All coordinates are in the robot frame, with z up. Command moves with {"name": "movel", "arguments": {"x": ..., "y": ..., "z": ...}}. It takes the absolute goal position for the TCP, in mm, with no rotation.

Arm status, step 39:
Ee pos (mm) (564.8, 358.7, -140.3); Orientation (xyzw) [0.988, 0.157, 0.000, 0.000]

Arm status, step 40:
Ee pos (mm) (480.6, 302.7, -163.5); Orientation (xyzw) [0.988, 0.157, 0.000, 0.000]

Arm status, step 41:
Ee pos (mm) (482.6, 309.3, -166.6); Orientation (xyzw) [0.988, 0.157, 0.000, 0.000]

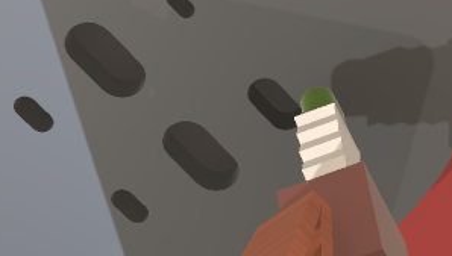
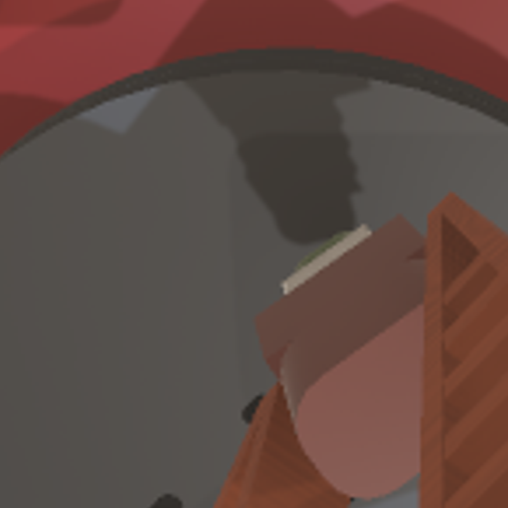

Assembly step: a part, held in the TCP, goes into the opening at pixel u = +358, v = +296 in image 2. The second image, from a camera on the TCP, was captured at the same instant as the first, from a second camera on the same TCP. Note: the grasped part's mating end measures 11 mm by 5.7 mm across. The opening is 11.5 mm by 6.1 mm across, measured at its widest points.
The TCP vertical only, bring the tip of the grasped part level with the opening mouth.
{"name": "movel", "arguments": {"x": 482.6, "y": 309.3, "z": -170.7}}

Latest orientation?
[0.988, 0.157, 0.000, 0.000]
